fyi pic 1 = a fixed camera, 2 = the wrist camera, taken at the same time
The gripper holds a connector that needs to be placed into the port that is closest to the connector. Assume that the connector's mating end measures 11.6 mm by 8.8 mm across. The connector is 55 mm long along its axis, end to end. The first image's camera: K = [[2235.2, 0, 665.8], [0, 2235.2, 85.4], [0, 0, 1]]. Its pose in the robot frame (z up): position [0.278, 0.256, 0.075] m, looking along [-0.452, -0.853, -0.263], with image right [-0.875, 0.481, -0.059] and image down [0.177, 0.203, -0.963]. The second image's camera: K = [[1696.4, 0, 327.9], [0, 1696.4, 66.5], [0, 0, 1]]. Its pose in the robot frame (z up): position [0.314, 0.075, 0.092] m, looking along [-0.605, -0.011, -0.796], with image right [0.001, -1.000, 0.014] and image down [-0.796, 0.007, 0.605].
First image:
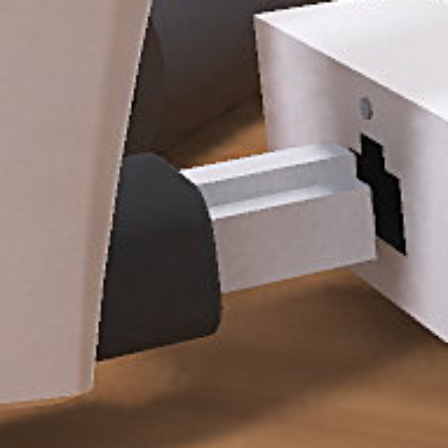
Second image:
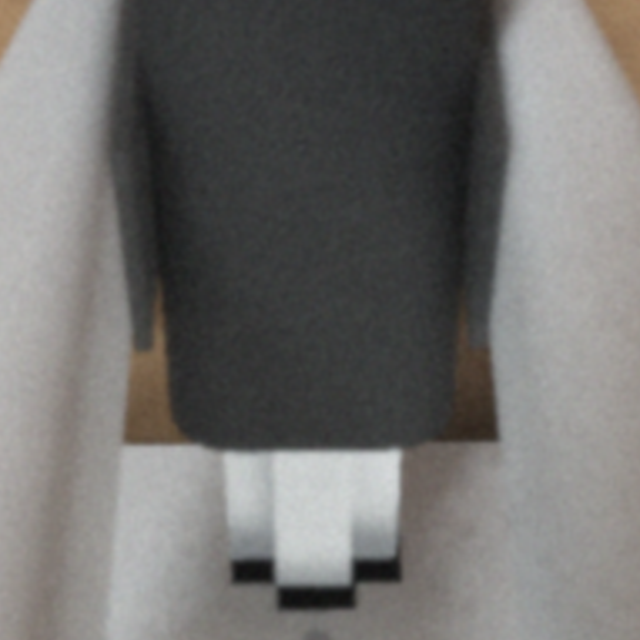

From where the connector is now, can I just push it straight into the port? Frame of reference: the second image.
Yes. It's lined up and straight, so guide it straight in.
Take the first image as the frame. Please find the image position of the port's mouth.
(377, 200)
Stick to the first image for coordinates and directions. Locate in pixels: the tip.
(351, 205)
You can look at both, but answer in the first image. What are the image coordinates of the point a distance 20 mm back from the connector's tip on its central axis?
(129, 252)
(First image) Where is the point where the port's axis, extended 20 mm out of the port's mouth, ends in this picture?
(158, 247)
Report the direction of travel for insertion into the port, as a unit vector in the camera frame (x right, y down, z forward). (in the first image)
[0.87, -0.18, 0.45]
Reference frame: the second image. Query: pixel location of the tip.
(312, 521)
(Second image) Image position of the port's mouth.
(316, 542)
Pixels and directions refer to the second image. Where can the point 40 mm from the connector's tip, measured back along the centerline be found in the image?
(309, 81)
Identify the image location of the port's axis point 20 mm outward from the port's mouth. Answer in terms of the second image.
(315, 351)
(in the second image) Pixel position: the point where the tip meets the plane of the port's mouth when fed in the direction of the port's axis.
(313, 544)
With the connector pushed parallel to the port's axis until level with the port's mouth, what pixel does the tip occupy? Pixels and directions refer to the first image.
(377, 199)
